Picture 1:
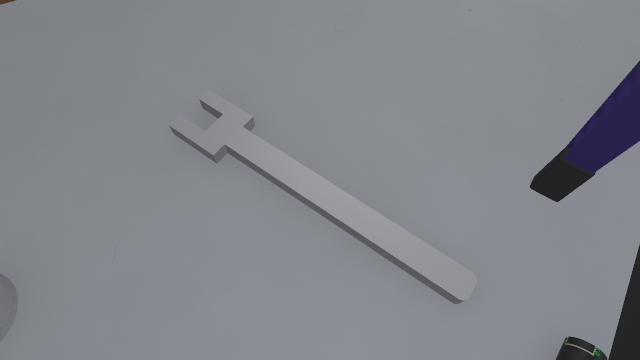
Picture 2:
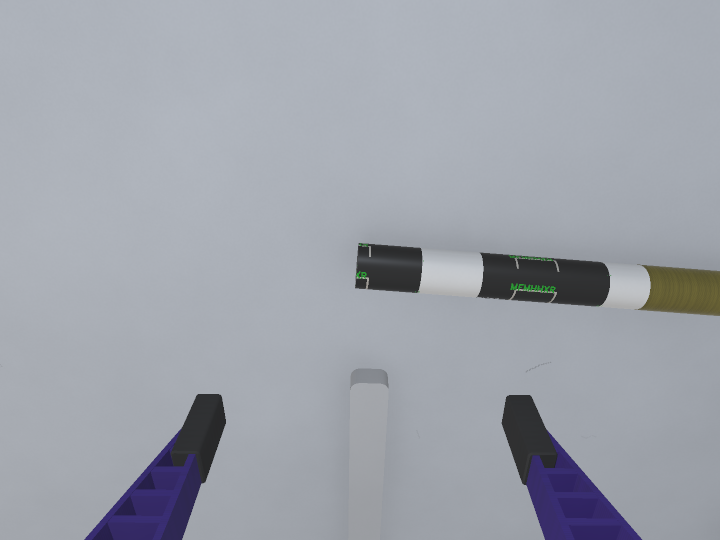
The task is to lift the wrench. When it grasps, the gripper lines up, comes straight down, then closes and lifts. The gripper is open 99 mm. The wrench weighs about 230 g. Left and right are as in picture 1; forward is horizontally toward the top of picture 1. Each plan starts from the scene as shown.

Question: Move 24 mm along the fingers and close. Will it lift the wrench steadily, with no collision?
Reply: No.

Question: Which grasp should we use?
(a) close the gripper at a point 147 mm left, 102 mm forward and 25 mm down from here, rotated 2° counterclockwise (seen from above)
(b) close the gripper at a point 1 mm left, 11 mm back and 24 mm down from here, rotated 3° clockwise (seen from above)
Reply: (a)

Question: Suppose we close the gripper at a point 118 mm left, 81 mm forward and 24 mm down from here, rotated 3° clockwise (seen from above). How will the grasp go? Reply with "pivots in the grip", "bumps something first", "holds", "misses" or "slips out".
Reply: holds
